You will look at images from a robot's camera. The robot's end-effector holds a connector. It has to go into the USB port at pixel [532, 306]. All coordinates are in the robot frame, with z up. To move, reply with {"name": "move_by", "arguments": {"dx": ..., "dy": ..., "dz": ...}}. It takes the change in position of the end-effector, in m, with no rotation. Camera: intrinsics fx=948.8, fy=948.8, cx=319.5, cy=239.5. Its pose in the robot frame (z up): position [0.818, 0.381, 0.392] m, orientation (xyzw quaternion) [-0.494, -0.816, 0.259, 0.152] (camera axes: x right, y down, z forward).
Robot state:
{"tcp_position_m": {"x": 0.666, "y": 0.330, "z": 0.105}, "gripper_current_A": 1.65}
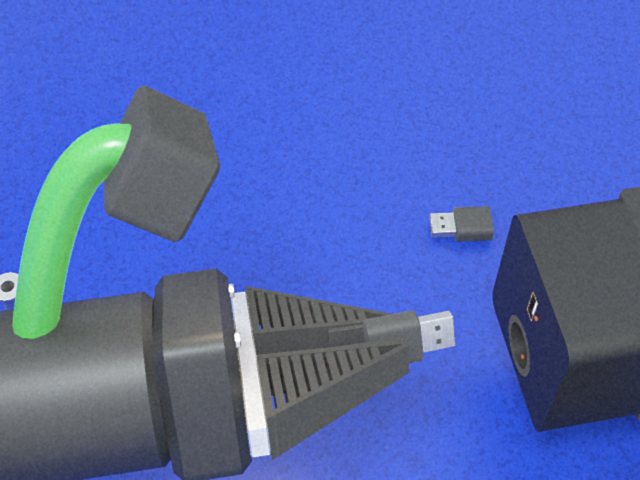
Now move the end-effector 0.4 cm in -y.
{"name": "move_by", "arguments": {"dx": 0.000, "dy": -0.004, "dz": 0.000}}
